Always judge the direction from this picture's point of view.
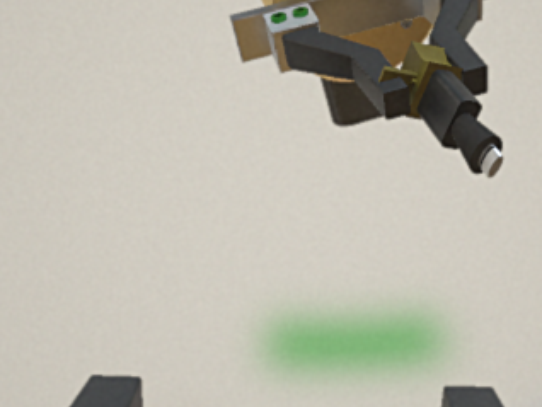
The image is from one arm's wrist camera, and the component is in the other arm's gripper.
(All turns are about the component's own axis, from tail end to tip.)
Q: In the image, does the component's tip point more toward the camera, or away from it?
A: toward
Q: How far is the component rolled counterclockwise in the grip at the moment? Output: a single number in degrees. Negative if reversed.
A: -27
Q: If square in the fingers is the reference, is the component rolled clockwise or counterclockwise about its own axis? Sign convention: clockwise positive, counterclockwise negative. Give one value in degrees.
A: 27
